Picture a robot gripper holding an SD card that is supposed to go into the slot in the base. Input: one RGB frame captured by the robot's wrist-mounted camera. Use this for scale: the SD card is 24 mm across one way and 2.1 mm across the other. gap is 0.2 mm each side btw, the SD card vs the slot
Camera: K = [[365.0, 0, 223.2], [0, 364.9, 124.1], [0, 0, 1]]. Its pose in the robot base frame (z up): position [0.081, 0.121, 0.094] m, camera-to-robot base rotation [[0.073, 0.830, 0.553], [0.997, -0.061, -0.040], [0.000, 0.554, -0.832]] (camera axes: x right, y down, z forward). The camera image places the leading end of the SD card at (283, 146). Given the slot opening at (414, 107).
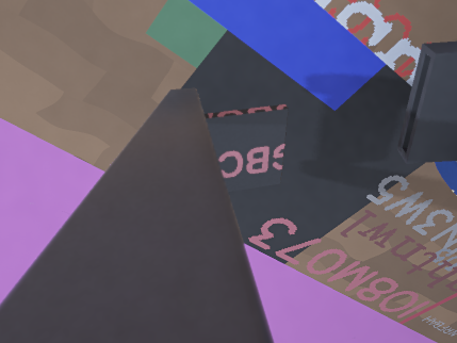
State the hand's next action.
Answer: Swing the SD card's back end 4 degrees toward the top of the picture and 12 degrees away from the viewer, pivoting on its leading end. Shift the SD card 7.3 mm toward the top of the picture and 13.5 mm toward the viewer. Then guide it straight in.
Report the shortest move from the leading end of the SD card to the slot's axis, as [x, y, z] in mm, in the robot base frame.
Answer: [-13.8, 0.0, 6.7]
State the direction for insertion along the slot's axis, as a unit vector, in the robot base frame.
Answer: [0.00, 1.00, 0.00]
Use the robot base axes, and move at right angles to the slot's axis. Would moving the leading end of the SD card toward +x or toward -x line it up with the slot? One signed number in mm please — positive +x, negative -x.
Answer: -13.8
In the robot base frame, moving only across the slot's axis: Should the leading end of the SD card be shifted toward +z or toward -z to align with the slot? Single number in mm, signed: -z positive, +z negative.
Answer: -6.7
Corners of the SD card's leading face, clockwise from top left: (285, 104), (289, 108), (280, 183), (278, 178)
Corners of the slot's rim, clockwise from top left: (424, 53), (429, 58), (405, 154), (400, 148)
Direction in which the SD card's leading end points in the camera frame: [0.98, -0.12, 0.18]
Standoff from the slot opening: 27.5 mm
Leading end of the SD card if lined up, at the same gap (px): (288, 115)
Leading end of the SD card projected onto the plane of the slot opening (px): (390, 140)
